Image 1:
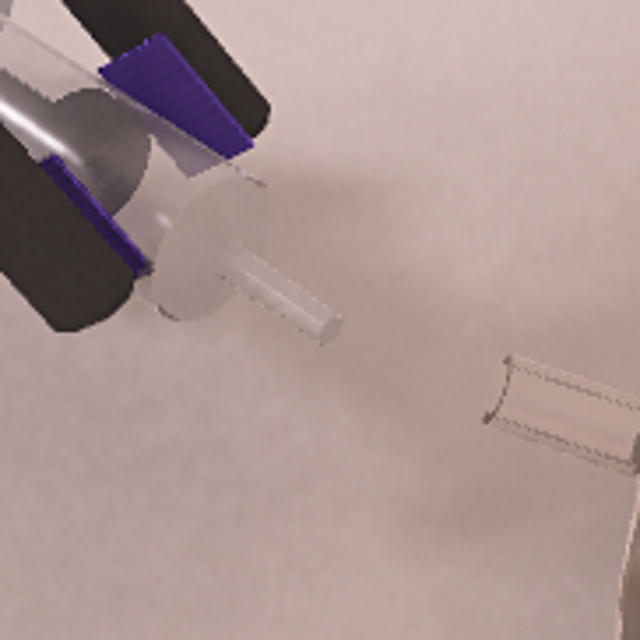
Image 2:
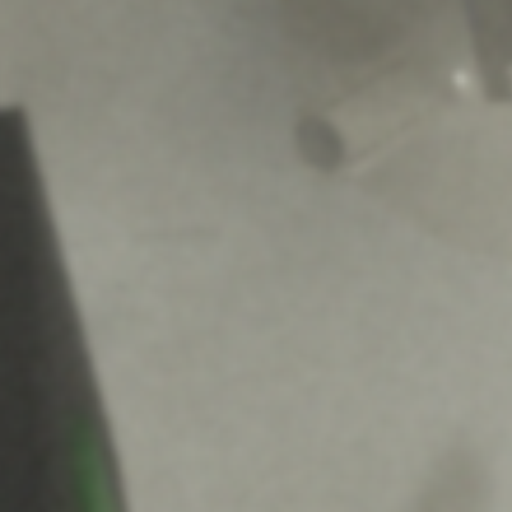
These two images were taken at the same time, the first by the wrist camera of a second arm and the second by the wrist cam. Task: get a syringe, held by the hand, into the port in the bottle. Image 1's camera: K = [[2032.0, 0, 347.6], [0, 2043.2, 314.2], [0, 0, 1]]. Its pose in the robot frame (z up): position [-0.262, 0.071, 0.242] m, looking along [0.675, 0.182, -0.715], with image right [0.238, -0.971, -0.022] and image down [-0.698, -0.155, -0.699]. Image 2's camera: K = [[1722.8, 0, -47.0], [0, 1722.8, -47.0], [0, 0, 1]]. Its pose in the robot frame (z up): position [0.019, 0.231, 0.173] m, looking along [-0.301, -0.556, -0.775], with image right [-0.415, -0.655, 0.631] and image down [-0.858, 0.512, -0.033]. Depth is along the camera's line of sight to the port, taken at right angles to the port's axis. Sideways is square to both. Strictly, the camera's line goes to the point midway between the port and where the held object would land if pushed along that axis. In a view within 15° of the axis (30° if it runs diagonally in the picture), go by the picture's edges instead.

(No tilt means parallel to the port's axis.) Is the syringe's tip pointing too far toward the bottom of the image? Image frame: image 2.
Yes
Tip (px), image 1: [331, 330]
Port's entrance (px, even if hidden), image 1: [497, 389]
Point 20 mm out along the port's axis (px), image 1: [363, 342]
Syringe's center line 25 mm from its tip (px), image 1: [206, 244]
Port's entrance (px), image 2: [320, 145]
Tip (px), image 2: [216, 247]
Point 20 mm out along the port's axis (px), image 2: [213, 212]
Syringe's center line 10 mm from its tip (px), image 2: [152, 257]
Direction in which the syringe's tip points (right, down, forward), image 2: [0.78, 0.00, 0.62]
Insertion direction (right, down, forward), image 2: [0.73, -0.31, 0.61]
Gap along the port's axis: 23.7 mm
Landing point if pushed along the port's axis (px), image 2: [344, 164]
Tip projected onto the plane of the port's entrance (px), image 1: [490, 385]
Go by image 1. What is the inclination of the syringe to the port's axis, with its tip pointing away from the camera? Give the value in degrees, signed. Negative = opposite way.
-12
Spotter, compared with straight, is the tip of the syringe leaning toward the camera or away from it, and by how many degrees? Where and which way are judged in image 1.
Toward the camera, 12°
